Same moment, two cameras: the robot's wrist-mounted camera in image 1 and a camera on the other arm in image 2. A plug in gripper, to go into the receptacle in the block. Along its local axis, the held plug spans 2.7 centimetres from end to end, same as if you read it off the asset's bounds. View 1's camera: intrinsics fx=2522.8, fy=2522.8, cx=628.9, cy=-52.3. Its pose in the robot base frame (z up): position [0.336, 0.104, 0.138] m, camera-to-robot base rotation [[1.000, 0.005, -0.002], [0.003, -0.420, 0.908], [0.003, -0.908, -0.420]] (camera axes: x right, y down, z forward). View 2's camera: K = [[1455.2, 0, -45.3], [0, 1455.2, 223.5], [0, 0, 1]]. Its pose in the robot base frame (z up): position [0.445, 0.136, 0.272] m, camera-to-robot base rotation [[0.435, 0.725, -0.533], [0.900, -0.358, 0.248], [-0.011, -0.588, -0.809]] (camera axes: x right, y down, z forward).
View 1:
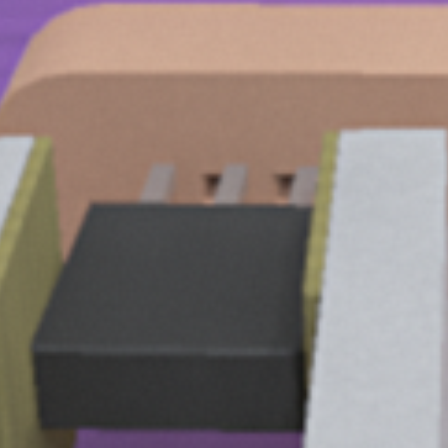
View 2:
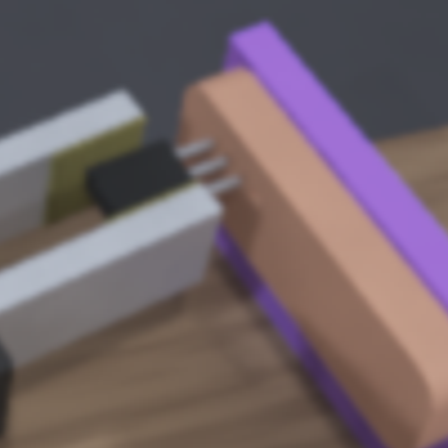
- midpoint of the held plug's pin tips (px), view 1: (237, 174)
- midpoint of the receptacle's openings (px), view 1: (290, 190)
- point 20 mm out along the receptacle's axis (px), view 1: (250, 349)
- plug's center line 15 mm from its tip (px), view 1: (200, 288)
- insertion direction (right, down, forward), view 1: [0.00, -0.42, 0.91]
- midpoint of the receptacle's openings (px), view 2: (240, 177)
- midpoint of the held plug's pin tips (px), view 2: (225, 161)
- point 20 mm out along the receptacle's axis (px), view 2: (152, 214)
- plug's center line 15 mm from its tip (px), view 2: (158, 187)
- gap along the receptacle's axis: 1.8 mm
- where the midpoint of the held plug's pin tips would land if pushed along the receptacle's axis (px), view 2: (233, 158)
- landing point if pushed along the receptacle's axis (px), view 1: (241, 161)
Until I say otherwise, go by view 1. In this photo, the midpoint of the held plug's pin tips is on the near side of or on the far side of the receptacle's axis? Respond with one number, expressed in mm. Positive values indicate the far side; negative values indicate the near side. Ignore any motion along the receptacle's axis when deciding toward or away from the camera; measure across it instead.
-1.3
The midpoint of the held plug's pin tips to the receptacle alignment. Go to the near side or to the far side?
far side
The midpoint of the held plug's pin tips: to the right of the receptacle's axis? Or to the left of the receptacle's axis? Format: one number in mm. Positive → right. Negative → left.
-3.9
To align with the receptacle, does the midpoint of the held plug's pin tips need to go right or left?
right
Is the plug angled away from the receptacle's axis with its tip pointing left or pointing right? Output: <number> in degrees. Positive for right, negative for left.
1
